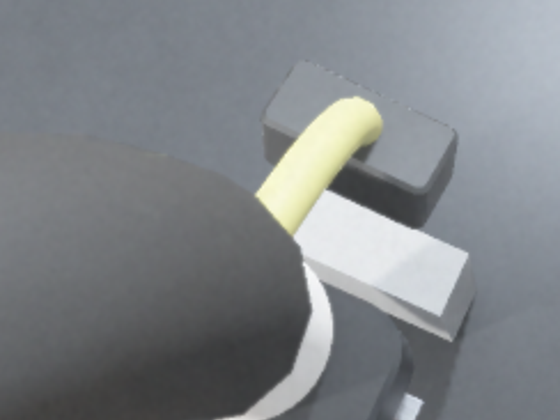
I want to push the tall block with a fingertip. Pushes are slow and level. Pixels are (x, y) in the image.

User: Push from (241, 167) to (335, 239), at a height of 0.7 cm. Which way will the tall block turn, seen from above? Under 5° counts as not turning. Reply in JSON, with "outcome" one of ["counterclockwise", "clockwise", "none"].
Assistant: {"outcome": "none"}
